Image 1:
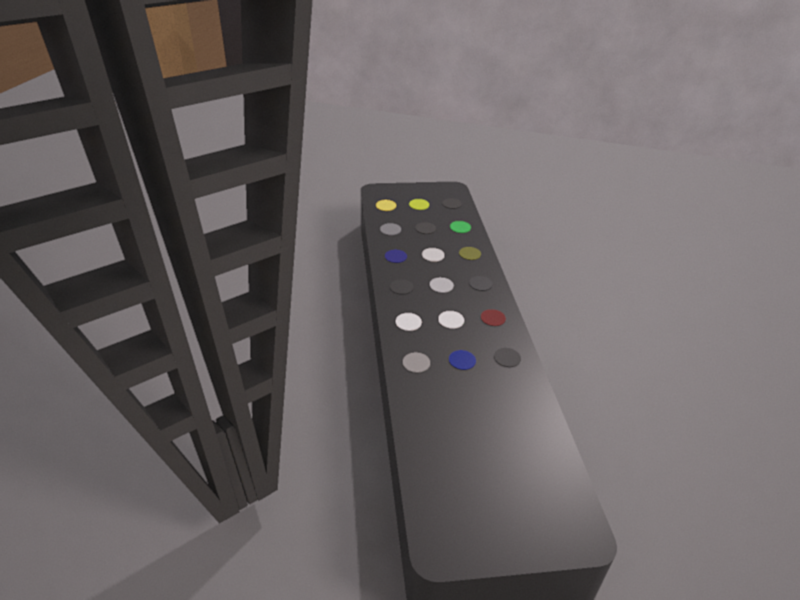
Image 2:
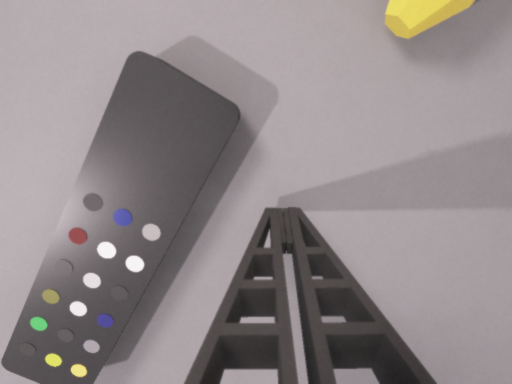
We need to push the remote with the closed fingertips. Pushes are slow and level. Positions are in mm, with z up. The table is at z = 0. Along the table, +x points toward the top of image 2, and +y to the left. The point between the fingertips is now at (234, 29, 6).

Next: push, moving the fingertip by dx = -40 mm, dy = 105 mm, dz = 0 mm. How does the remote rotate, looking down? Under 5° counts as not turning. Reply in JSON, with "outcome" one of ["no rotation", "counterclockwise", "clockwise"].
{"outcome": "clockwise"}

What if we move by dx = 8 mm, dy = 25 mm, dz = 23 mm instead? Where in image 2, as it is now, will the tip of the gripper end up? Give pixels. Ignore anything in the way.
(213, 216)

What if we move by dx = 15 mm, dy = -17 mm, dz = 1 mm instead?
(327, 178)

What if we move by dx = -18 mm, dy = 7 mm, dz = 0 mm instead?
(264, 252)

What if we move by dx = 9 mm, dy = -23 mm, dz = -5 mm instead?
(336, 189)

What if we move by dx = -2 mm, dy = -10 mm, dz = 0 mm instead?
(305, 218)

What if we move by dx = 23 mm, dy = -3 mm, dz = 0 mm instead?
(291, 159)
